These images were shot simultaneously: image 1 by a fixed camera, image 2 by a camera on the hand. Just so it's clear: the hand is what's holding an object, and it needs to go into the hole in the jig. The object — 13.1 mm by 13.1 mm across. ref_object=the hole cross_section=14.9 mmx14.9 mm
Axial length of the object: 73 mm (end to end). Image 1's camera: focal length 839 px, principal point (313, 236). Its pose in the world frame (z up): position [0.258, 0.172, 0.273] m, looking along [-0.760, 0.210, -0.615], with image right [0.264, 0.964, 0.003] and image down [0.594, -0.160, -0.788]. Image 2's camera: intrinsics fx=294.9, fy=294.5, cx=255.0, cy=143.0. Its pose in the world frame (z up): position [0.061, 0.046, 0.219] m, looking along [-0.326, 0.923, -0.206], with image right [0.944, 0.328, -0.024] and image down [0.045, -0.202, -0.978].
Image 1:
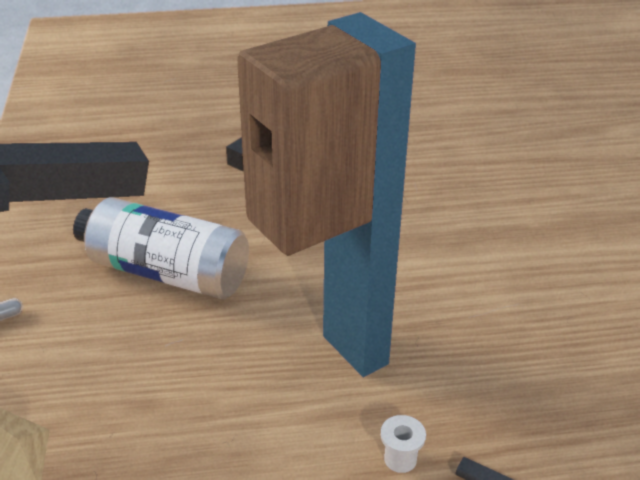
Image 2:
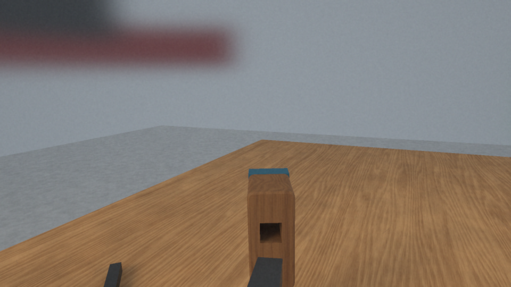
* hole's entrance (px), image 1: (261, 140)
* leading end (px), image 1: (140, 168)
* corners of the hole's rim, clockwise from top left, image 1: (249, 113), (271, 131), (272, 167), (251, 149)
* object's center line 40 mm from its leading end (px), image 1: (13, 172)
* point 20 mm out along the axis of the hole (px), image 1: (211, 157)
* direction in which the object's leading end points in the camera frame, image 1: [0.86, -0.07, 0.51]
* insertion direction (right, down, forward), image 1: [0.83, -0.34, 0.44]
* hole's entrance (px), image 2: (270, 233)
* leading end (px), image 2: (269, 270)
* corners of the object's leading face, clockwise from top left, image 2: (257, 256), (282, 258), (282, 283), (257, 282)
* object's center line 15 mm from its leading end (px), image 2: (267, 282)
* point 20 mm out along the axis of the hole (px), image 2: (272, 249)
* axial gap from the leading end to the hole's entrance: 45 mm
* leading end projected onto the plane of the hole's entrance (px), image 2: (267, 228)
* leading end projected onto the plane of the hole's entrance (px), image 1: (257, 129)
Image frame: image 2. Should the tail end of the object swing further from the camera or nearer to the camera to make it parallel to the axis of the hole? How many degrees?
further, 15.2 degrees
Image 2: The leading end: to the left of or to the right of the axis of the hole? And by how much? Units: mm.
left, 2 mm
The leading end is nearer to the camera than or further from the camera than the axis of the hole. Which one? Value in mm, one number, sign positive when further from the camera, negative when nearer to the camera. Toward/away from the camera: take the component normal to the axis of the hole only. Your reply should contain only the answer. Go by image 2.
-3
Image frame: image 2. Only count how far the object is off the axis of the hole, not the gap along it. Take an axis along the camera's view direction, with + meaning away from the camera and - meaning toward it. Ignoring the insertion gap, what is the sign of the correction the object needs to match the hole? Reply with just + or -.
+
